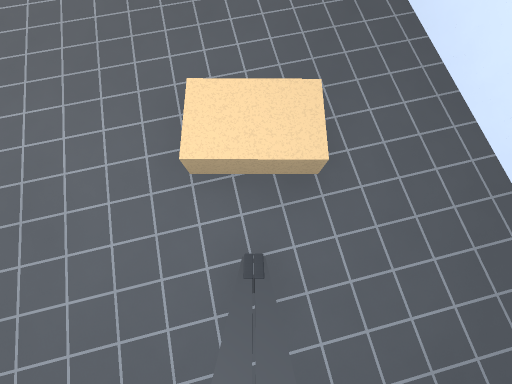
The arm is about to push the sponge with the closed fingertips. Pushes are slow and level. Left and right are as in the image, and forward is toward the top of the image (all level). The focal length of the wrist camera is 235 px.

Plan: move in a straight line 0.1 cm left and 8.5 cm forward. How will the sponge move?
It slides along with almost no turn.

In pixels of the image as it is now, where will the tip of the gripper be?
(252, 142)

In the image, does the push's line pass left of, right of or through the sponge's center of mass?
Through it
